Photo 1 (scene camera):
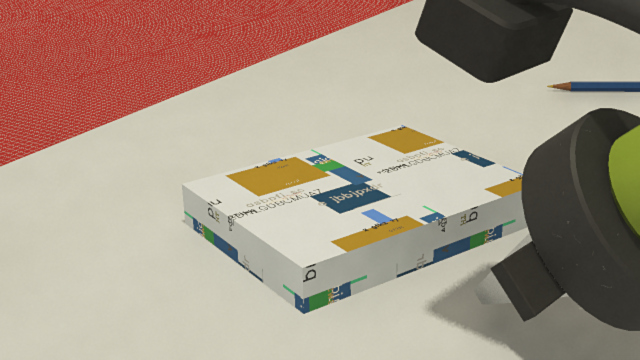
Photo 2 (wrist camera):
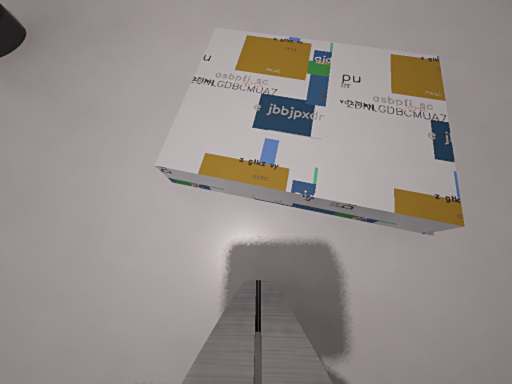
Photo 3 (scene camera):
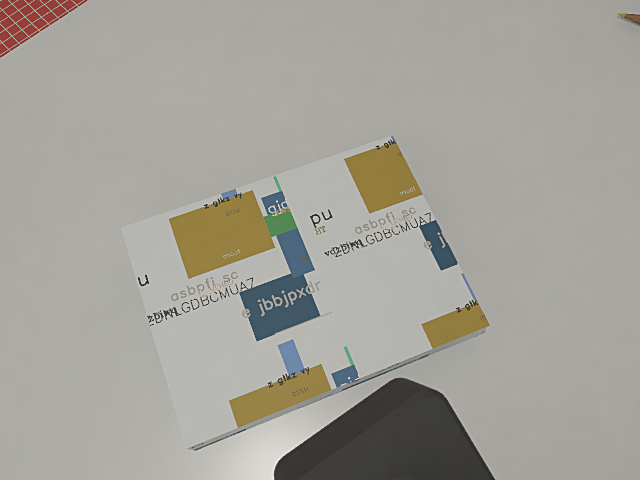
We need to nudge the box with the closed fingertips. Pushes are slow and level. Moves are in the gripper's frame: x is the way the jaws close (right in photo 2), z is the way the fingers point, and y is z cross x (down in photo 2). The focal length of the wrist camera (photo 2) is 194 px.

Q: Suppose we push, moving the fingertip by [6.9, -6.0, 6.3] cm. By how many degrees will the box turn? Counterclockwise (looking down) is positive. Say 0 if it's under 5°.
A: 36

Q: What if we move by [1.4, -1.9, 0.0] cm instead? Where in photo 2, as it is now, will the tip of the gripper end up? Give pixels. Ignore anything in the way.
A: [292, 252]
